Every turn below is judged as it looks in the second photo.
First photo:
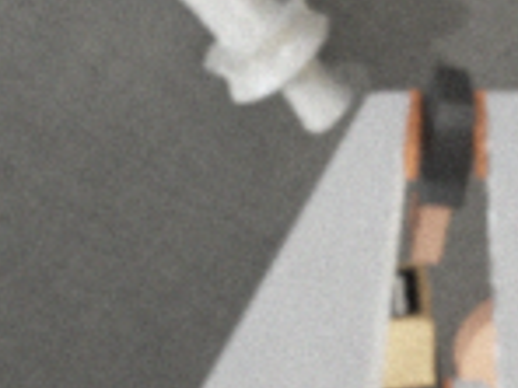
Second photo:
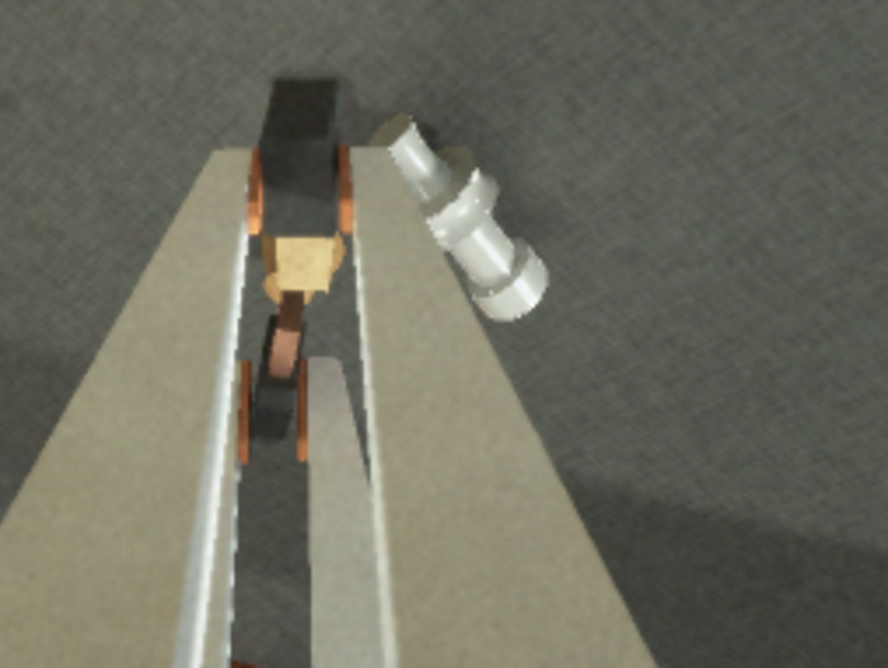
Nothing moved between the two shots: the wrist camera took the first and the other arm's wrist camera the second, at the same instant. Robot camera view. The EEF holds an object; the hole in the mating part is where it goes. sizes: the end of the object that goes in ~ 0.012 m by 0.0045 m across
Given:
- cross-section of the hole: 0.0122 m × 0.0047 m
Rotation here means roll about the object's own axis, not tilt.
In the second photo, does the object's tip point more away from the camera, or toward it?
Toward

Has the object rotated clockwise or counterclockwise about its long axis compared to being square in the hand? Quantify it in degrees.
7 degrees clockwise
